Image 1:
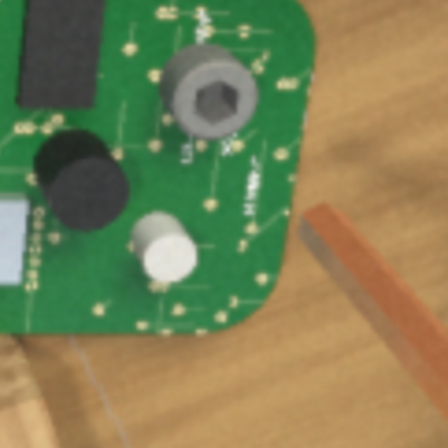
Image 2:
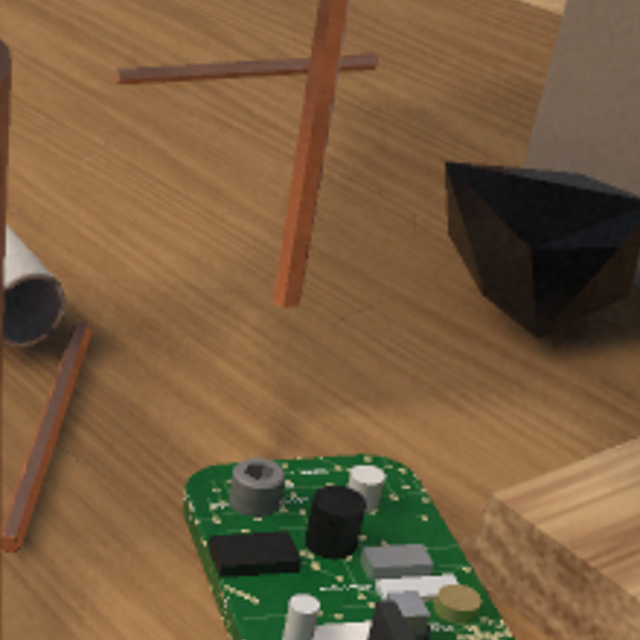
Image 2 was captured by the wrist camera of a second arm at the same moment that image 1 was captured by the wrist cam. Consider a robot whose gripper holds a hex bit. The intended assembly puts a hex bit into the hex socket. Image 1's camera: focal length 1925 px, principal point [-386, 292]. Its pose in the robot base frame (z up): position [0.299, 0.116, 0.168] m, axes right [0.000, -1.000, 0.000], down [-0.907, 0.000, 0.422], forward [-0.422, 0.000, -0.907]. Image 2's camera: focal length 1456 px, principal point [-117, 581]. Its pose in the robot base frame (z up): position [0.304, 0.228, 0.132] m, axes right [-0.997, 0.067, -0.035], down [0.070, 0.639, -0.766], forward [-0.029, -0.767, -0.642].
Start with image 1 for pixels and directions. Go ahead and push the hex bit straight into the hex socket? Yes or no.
Yes. It's lined up and straight, so guide it straight in.
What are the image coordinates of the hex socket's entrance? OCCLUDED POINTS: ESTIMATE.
[216, 102]
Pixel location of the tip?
[319, 223]
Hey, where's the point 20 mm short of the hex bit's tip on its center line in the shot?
[422, 344]
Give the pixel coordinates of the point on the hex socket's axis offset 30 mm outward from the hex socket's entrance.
[333, 240]
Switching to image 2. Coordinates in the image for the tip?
[286, 302]
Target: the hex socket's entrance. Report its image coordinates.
[259, 471]
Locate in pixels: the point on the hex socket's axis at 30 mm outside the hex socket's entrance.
[290, 280]
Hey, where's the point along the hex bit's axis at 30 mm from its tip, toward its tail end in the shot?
[323, 73]
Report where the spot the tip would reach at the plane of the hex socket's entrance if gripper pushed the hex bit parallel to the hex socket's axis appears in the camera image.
[259, 471]
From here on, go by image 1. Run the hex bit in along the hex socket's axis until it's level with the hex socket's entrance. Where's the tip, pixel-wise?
[216, 102]
